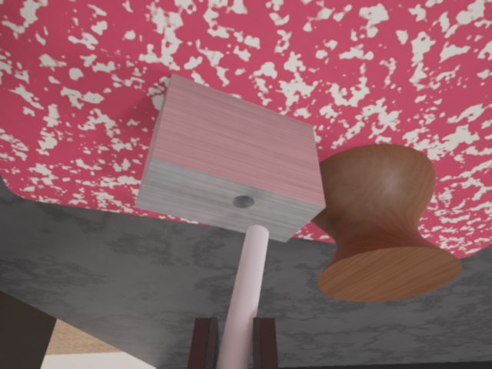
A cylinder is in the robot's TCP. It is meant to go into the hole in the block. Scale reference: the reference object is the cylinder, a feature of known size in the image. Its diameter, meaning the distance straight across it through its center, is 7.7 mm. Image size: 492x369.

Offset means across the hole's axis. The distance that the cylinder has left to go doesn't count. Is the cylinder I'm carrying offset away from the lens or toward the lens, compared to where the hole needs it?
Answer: It's offset away from the lens.
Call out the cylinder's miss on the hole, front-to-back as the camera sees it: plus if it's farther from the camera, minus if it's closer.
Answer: +4 mm
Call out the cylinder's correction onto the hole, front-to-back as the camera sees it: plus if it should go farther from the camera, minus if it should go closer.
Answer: -4 mm
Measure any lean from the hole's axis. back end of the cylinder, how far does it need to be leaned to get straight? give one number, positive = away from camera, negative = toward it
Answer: +14°
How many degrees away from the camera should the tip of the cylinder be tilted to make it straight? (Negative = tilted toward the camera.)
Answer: -14°
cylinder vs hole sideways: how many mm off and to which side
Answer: 5 mm, right
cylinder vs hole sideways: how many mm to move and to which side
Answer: 5 mm, left
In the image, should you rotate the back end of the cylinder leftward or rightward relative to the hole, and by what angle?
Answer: Rightward, 9°
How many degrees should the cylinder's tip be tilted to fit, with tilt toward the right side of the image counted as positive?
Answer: -9°
